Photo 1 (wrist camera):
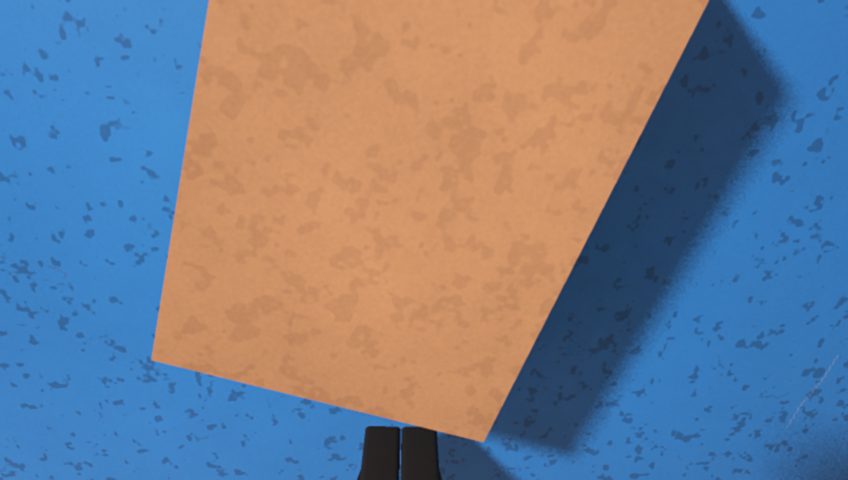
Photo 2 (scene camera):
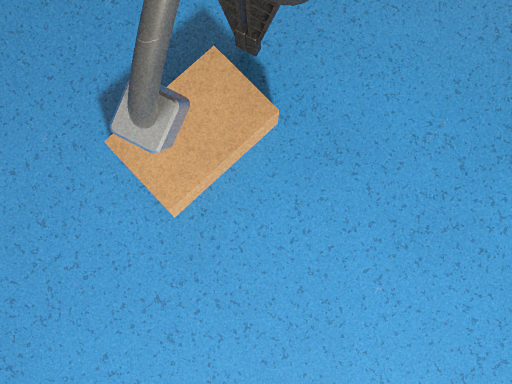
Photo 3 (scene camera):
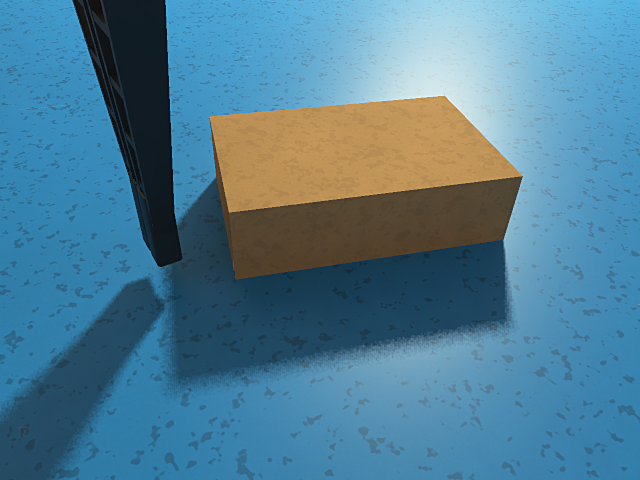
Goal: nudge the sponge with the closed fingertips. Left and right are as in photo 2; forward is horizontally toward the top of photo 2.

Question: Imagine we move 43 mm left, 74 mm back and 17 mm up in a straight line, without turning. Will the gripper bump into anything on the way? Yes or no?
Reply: Yes
